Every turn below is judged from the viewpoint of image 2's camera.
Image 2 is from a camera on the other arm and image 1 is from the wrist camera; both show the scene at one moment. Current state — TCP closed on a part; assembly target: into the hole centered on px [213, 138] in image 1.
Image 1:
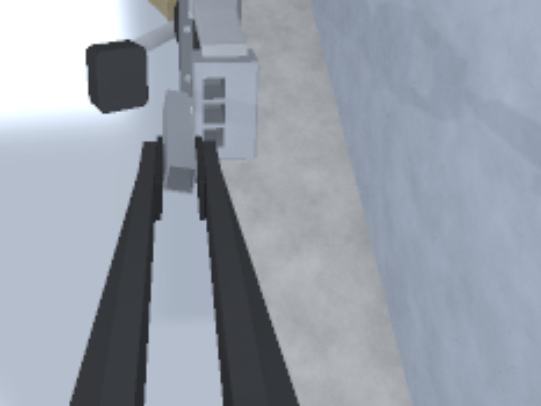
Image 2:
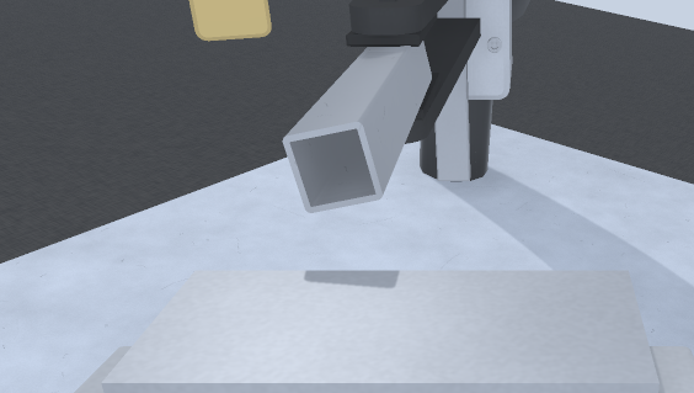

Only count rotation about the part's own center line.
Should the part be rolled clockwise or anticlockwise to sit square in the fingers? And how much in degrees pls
11.2° clockwise
